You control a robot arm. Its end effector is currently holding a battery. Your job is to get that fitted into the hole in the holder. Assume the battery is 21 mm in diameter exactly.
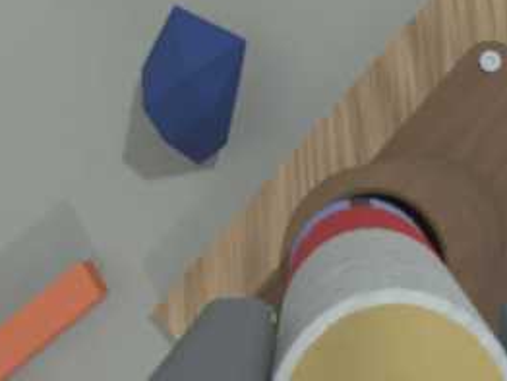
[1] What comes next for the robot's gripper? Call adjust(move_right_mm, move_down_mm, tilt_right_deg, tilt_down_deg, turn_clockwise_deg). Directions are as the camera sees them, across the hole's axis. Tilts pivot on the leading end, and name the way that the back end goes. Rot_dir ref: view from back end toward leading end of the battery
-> adjust(0.0, 0.0, -14, -3, 0)
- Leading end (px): (361, 275)
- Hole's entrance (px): (373, 268)
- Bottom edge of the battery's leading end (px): (362, 356)
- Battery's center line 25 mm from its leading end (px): (369, 312)
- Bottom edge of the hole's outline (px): (375, 346)
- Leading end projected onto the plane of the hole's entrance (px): (373, 267)
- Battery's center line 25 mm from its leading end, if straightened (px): (320, 301)
